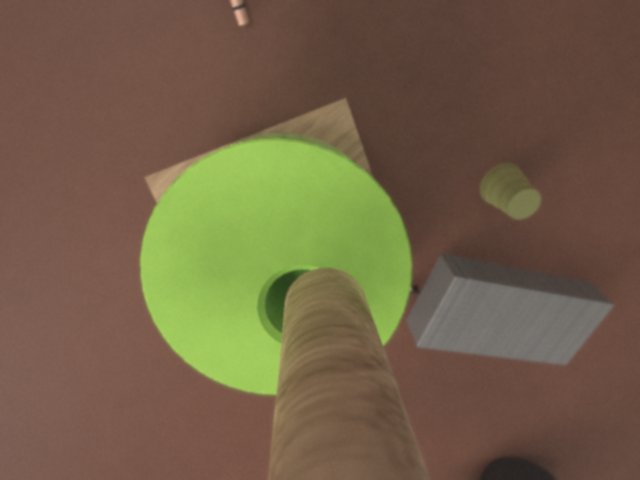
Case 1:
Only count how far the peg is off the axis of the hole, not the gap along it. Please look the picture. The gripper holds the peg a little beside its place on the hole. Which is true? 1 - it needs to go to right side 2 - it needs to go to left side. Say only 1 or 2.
2

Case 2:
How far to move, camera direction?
4.4 mm away from the camera.
